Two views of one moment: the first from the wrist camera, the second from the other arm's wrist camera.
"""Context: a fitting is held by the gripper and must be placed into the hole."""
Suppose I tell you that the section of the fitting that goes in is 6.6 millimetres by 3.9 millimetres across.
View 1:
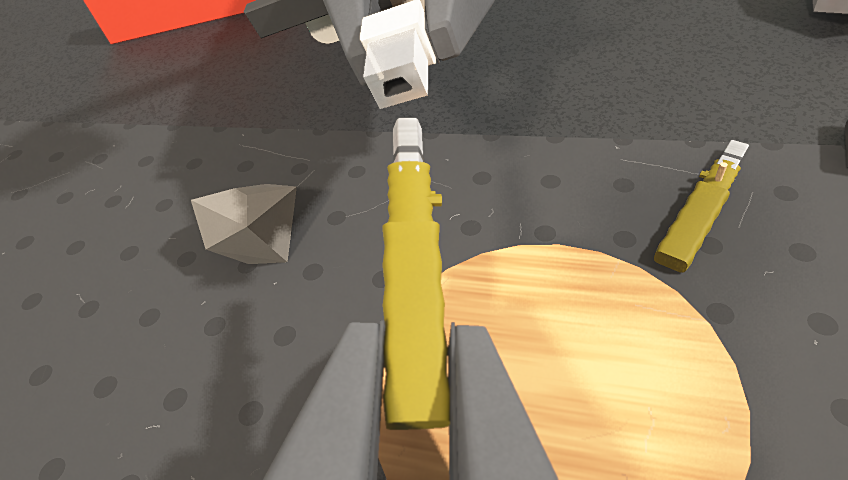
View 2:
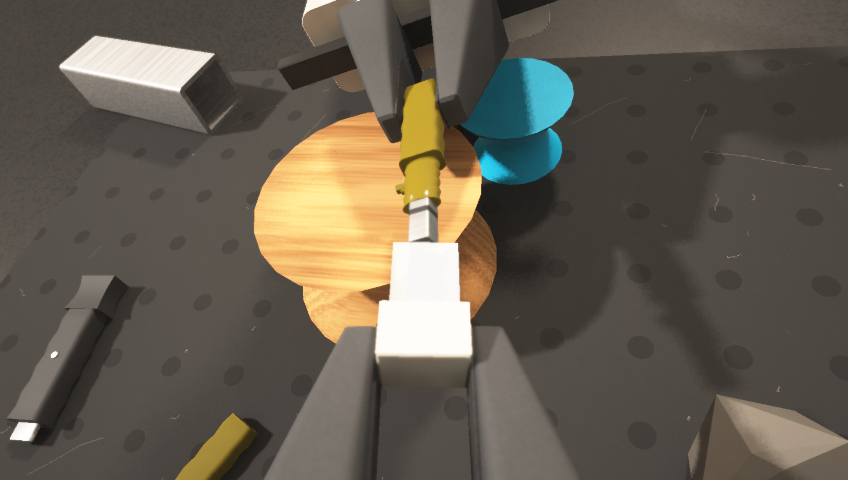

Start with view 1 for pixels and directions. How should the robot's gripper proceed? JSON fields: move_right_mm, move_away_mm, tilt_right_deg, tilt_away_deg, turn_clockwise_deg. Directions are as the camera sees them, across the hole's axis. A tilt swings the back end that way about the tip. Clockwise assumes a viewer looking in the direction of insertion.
{"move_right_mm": -3.1, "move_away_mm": -4.4, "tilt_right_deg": -4, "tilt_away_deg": -6, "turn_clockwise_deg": -21}
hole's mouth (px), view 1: [395, 86]
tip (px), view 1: [407, 123]
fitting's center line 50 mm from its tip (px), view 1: [414, 330]
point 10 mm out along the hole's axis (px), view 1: [394, 114]
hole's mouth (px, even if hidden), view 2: [425, 257]
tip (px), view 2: [421, 244]
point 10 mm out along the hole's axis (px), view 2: [426, 219]
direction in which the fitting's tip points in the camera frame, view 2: [-0.01, 0.69, -0.72]
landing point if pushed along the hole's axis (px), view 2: [420, 273]
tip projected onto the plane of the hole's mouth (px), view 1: [408, 103]
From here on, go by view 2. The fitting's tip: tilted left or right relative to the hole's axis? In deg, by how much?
right, 1°
